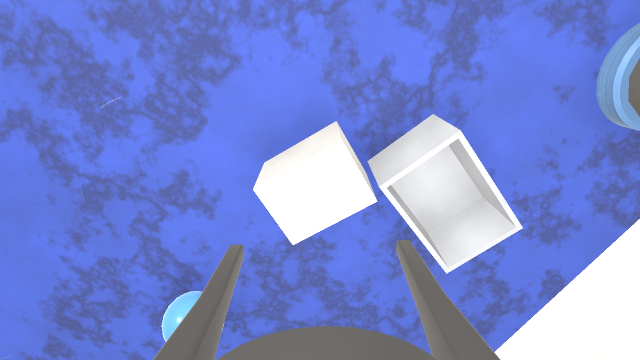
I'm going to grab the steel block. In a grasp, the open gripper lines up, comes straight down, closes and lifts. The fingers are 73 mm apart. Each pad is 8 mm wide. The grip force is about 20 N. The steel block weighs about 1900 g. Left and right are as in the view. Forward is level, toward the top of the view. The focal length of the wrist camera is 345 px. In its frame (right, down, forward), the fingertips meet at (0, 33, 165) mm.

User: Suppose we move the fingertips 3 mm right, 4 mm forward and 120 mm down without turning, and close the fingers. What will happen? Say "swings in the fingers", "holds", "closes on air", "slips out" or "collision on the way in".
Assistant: collision on the way in

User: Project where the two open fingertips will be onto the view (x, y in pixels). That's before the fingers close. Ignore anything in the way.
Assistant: (275, 161) and (367, 159)
